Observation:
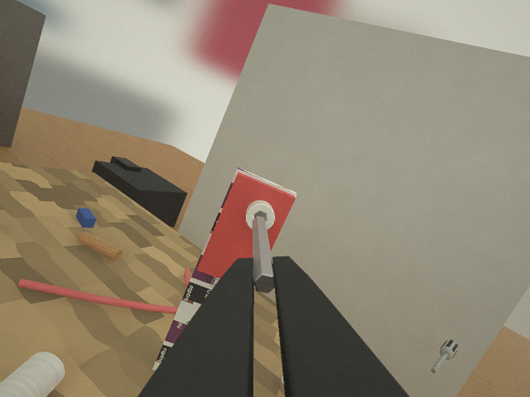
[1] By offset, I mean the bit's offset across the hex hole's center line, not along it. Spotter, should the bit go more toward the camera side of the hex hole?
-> No
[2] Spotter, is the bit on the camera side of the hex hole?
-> Yes
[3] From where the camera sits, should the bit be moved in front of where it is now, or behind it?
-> behind
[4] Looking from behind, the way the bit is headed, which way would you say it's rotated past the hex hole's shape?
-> Counterclockwise.
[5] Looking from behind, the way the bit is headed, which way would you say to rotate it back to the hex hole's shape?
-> Clockwise.
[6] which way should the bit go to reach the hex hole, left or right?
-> right
